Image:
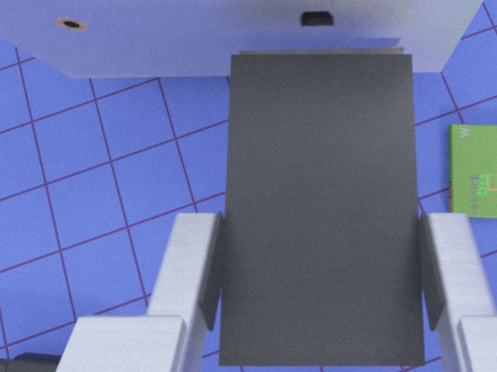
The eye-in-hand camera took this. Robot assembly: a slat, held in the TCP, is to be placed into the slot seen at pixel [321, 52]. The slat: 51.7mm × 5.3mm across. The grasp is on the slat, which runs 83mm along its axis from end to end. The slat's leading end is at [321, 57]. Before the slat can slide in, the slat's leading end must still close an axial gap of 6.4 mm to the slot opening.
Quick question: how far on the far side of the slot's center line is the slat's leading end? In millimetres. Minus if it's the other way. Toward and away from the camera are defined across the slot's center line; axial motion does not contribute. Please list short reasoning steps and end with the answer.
Tip at [321, 57], slot at [321, 52]
Gap along the axis ≈ 6.4 mm
Pushed straight in, it lands at [321, 37]
Its miss has a component of 15.7 px toward the camera
Scale that way ≈ 1.33 px/mm
Offset = 15.7 / 1.33 = 11.8 mm
Final answer: -11.8
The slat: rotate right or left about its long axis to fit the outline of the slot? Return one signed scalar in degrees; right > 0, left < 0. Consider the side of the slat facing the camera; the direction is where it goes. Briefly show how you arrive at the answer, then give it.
Across its tip, its midline runs from [232, 57] to [410, 57]
Matched to the slot, that would run from [233, 59] to [410, 55]
So it's rolled about 3° right
Final answer: -3
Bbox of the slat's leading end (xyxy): [231, 53, 411, 60]
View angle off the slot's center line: 67°
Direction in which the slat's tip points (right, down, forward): [0.00, -0.98, 0.20]
